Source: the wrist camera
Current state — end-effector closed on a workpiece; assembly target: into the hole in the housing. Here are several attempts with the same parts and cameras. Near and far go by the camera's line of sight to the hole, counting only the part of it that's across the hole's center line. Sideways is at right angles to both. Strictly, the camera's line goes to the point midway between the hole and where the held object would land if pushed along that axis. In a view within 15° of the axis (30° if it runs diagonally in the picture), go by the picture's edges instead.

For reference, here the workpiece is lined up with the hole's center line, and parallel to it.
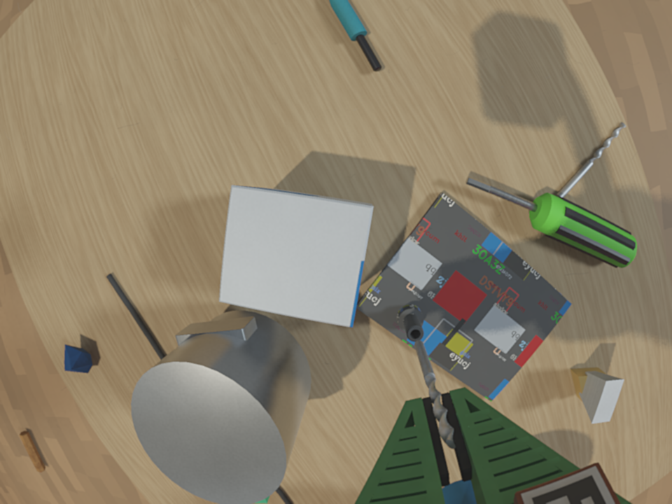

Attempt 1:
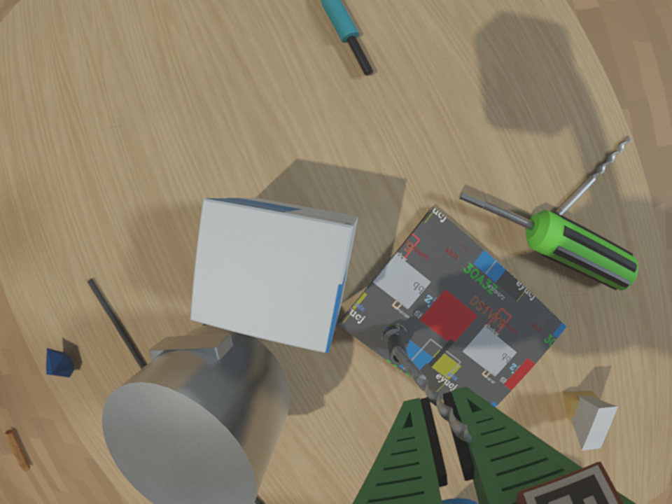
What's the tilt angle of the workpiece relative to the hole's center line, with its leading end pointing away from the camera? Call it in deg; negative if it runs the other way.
1
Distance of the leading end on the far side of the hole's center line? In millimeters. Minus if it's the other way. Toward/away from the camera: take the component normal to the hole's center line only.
-3.6
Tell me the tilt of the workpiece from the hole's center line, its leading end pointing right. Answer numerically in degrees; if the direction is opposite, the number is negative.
-12
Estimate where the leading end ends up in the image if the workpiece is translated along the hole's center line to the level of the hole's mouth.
[396, 348]
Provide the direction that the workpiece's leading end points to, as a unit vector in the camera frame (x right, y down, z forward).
[-0.13, -0.09, 0.99]

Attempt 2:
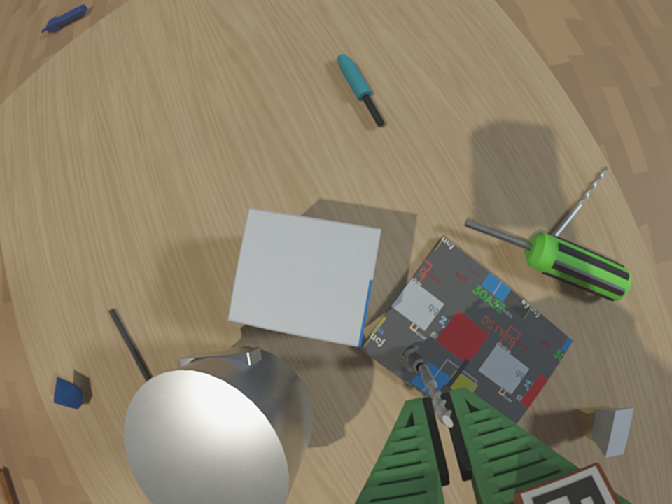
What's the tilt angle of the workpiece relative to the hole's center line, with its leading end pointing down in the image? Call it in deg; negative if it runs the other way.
0
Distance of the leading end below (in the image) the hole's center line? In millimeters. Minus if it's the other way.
-1.0
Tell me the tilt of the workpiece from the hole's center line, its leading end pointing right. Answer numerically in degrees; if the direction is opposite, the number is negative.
4
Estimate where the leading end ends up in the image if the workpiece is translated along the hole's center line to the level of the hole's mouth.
[420, 364]
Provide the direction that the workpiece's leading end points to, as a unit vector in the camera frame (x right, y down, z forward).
[0.13, 0.12, 0.98]

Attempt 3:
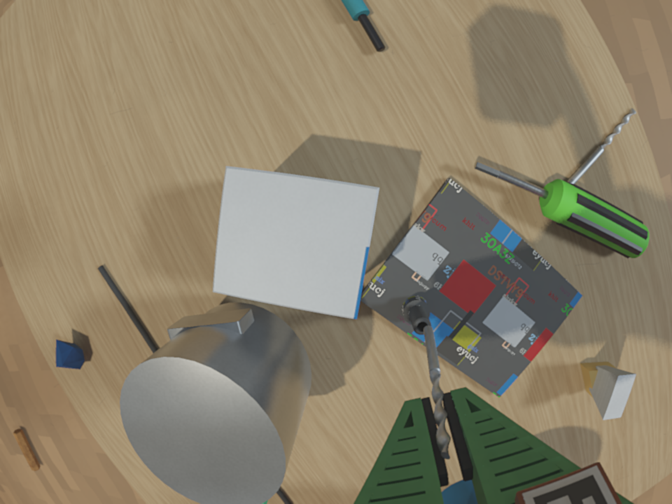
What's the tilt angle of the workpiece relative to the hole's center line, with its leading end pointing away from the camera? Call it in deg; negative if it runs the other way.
-6
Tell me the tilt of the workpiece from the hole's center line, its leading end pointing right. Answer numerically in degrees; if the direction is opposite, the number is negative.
7
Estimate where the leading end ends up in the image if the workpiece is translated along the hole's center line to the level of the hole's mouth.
[426, 325]
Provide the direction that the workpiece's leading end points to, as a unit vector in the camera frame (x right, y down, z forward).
[0.14, -0.29, 0.95]

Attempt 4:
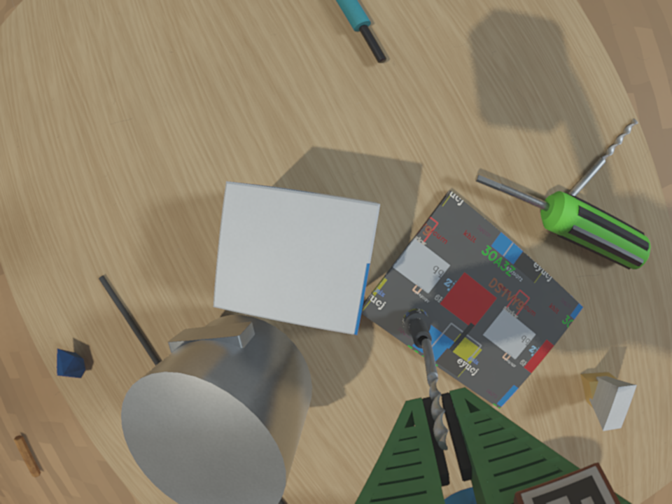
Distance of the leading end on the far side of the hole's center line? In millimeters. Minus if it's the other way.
0.5
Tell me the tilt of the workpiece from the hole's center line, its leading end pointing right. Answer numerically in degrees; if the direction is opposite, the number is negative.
4
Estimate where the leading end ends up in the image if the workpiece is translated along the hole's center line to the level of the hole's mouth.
[425, 340]
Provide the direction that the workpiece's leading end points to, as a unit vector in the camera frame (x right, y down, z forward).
[0.15, -0.15, 0.98]

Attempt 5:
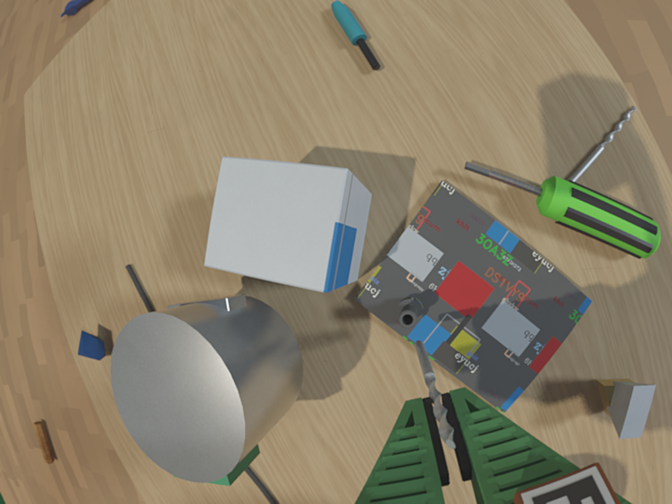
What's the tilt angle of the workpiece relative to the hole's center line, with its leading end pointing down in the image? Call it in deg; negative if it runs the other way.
-8
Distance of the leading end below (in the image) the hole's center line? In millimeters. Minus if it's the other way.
8.5
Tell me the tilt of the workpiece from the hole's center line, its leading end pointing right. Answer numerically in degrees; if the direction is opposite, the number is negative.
-9
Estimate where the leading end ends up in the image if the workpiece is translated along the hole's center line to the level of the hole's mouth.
[418, 343]
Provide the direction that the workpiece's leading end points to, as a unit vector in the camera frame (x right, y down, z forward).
[0.08, -0.14, 0.99]

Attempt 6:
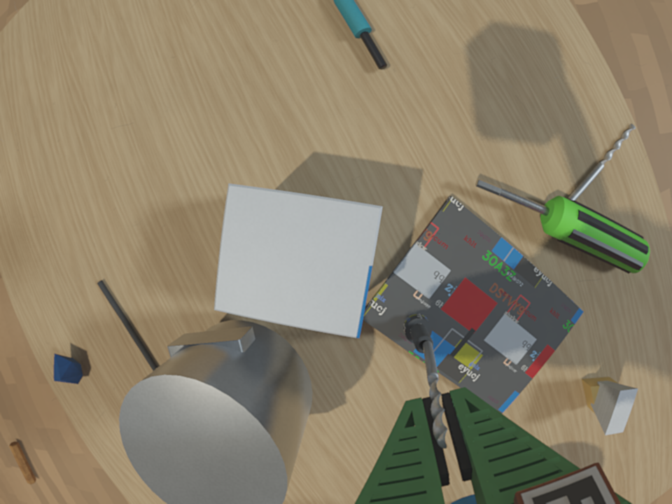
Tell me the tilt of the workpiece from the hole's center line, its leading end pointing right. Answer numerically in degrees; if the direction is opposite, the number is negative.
5
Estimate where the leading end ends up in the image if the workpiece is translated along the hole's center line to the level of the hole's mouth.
[427, 344]
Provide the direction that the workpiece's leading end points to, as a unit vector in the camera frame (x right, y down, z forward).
[0.16, -0.13, 0.98]

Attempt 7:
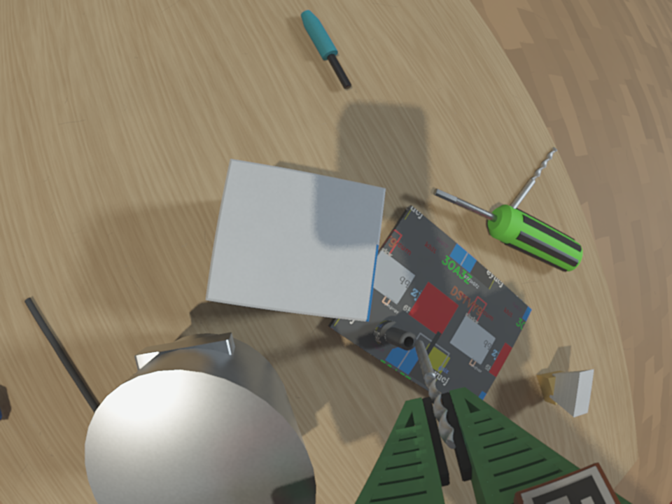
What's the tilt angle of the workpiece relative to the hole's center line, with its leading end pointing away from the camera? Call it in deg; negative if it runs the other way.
12
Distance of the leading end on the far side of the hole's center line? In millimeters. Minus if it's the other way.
3.1
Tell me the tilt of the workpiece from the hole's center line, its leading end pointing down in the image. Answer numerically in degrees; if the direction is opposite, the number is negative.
-18
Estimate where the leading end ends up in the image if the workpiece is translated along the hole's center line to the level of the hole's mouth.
[416, 343]
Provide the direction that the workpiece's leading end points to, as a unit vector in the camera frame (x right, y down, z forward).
[0.08, -0.14, 0.99]
